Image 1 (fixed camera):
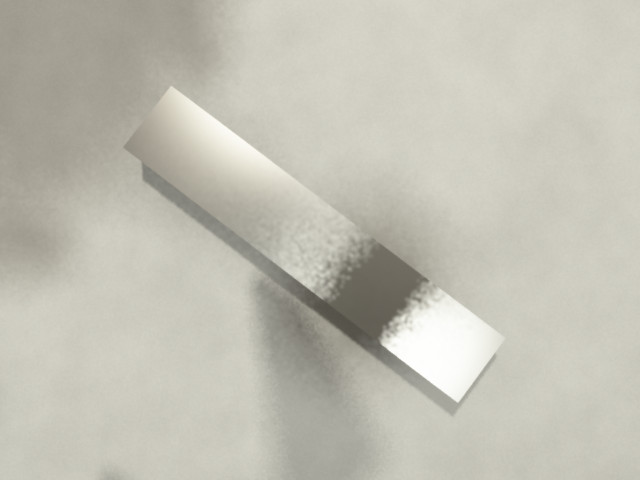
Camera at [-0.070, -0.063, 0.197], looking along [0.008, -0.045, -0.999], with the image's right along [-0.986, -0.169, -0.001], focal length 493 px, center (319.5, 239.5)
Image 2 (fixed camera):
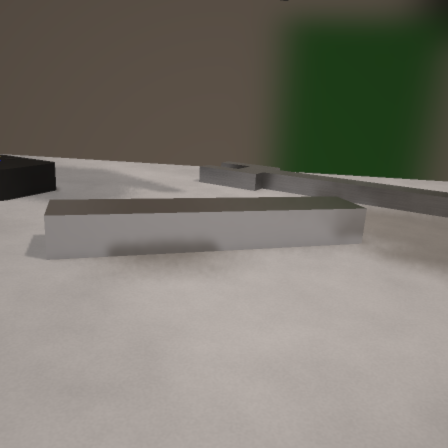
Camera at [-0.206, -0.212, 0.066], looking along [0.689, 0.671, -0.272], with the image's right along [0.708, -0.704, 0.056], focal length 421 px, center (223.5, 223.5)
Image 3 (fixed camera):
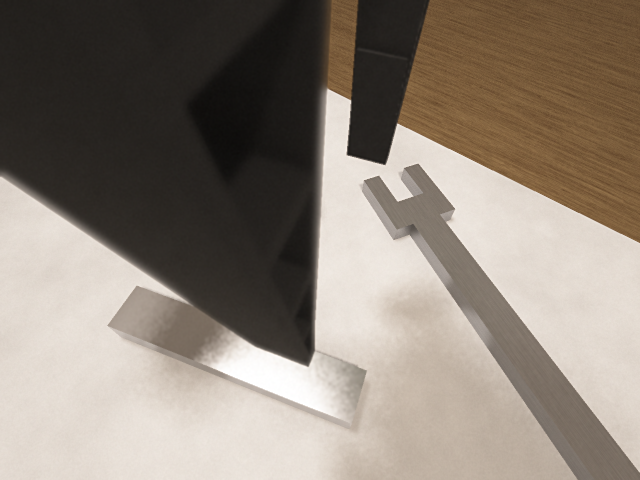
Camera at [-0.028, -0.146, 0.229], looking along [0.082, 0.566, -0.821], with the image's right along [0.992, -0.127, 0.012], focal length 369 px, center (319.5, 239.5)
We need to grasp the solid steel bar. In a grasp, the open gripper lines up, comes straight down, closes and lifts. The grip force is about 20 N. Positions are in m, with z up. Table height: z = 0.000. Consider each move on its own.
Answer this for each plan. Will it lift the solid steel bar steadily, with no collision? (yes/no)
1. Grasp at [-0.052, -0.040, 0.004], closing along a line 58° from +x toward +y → no
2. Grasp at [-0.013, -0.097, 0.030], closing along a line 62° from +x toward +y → no
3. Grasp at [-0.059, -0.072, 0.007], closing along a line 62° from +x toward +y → yes
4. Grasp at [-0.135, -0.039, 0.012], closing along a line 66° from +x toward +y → no
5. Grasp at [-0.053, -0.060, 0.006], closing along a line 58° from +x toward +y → yes
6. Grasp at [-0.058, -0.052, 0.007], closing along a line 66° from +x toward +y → yes
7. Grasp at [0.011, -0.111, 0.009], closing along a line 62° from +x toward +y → no
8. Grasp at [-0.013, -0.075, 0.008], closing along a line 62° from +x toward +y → no
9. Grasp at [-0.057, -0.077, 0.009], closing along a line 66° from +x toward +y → yes
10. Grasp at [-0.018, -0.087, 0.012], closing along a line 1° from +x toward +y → no
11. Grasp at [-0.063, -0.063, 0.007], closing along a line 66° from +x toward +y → yes
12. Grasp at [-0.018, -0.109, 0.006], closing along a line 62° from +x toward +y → no
